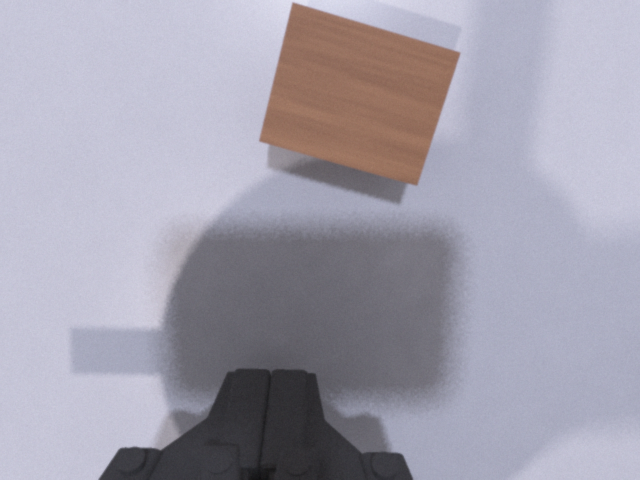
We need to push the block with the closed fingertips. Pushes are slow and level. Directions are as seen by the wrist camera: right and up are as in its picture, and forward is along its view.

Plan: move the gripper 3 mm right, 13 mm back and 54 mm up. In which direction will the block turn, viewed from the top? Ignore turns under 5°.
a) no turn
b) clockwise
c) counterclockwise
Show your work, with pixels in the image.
The push goes from (272, 389) to (282, 129).
In the image, it goes mostly up.
The center of mass is at (354, 100).
The push's line passes left of the center of mass.
Pushing up, left of the center of mass, turns it clockwise.
Answer: b

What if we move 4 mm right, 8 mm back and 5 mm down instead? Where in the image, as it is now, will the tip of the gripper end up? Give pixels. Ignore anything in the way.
(289, 427)

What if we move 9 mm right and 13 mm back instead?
(310, 410)
